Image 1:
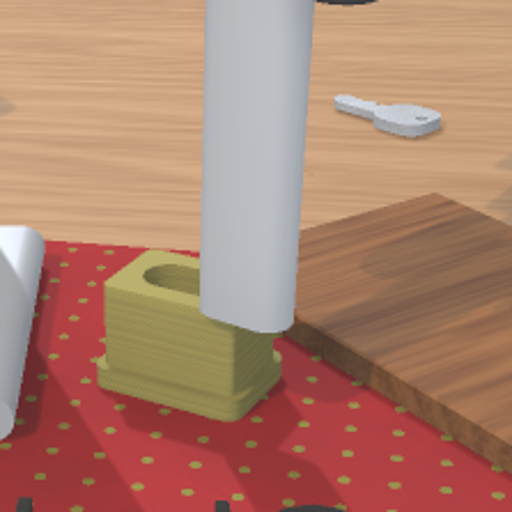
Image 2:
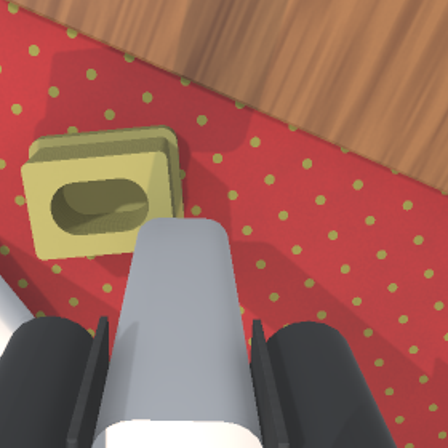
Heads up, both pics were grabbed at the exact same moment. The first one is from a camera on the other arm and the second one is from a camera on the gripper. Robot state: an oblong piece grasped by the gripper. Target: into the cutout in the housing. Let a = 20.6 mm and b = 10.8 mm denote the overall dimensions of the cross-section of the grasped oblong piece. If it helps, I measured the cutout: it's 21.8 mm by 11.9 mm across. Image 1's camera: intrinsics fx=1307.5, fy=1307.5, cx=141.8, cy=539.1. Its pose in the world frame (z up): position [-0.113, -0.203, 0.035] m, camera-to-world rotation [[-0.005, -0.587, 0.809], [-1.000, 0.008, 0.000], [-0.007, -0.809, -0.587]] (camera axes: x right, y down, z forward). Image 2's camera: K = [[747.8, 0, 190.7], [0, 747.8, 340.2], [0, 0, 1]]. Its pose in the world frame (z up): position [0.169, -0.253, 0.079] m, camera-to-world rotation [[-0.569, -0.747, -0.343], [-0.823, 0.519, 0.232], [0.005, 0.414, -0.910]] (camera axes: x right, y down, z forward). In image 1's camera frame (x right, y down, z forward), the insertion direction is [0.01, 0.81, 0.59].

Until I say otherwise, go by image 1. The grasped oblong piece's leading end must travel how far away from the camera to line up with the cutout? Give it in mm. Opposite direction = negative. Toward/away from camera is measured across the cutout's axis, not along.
16.1

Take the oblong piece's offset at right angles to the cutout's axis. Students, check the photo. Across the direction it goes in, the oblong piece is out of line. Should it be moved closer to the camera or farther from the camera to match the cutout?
Farther

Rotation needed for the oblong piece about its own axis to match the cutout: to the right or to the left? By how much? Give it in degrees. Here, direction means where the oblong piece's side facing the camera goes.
6° right

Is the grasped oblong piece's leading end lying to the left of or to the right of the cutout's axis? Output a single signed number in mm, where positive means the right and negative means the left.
11.7

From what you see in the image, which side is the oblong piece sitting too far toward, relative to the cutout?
The right
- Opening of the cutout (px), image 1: (190, 280)
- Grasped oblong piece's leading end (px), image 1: (245, 314)
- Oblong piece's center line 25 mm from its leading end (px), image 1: (251, 195)
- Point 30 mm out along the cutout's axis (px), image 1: (193, 141)
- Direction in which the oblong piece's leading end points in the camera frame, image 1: [0.01, 0.81, 0.59]
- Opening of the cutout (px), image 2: (99, 207)
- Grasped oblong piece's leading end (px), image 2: (182, 241)
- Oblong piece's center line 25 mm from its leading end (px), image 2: (181, 279)
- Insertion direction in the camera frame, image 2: [-0.01, -0.41, 0.91]
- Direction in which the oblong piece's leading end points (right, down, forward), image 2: [0.00, -0.41, 0.91]
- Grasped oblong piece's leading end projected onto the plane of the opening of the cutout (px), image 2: (182, 241)
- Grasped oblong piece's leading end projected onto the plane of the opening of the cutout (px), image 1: (245, 315)

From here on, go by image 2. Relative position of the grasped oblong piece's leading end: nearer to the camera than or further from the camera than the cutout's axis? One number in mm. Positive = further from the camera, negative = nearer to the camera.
3.6
